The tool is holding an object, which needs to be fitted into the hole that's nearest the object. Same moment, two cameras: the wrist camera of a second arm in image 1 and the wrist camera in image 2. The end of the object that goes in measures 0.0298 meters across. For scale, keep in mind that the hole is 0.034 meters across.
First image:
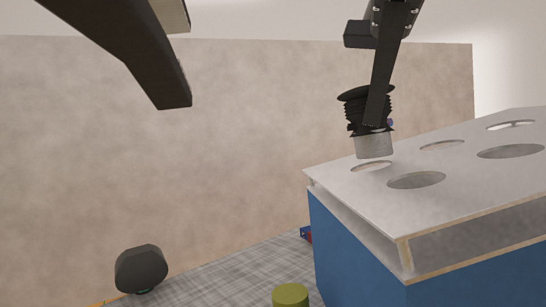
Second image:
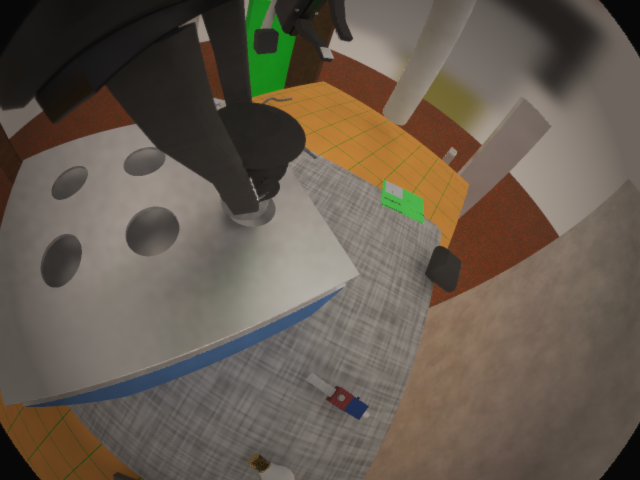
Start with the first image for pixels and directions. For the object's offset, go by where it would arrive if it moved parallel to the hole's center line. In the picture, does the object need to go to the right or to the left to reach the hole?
It needs to go to the left.
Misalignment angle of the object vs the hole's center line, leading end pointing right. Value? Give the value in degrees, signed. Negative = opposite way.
-5
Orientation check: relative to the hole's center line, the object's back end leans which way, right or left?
right
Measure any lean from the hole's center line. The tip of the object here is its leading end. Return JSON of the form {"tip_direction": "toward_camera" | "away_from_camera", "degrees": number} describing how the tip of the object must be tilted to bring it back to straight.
{"tip_direction": "away_from_camera", "degrees": 6}
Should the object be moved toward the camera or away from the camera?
toward the camera
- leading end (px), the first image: [374, 156]
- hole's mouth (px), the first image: [370, 165]
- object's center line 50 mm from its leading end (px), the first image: [365, 97]
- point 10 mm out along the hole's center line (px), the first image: [367, 154]
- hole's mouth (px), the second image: [250, 205]
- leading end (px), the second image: [244, 200]
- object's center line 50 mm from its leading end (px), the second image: [253, 136]
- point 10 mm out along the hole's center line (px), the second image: [253, 194]
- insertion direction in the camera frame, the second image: [-0.39, 0.54, 0.75]
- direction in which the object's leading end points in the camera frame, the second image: [-0.33, 0.44, 0.83]
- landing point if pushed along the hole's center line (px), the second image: [242, 207]
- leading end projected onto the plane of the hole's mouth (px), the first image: [376, 164]
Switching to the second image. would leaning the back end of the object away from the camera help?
yes
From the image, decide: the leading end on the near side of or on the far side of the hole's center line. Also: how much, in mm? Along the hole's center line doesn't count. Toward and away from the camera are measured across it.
near side, 3.5 mm
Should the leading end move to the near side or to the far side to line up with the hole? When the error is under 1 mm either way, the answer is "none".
far side
